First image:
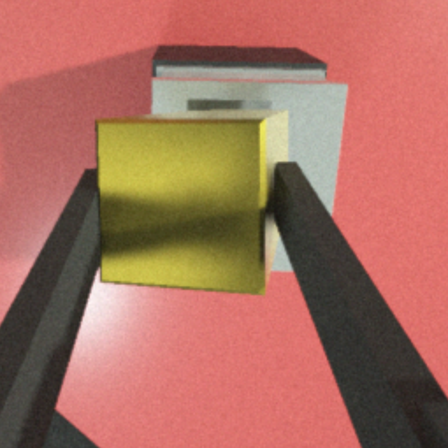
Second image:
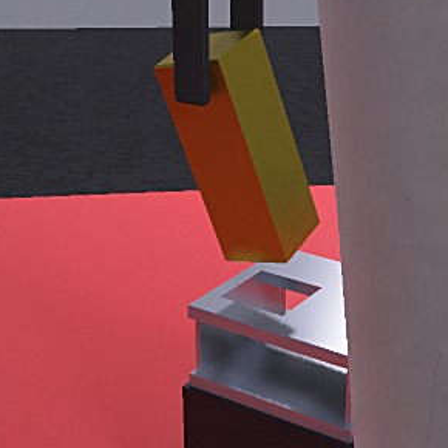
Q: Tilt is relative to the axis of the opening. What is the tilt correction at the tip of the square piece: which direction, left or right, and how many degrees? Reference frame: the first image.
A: Left, 9°

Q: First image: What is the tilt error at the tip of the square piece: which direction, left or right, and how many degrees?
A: Right, 9°

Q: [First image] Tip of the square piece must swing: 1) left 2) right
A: 1

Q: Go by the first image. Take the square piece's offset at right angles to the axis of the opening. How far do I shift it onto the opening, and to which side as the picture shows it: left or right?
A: 4.4 mm to the left

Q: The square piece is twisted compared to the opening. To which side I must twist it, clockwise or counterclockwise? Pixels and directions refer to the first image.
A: Clockwise

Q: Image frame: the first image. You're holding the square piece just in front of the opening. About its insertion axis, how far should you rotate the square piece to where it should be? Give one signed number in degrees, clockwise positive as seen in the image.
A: +3°

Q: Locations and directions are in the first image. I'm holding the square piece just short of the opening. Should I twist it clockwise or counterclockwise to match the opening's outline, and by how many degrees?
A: Clockwise, 3 degrees.

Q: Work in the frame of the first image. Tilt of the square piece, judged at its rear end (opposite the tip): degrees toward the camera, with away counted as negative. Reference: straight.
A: 15°

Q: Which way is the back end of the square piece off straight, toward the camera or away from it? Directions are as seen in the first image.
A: Toward the camera, by 15°.
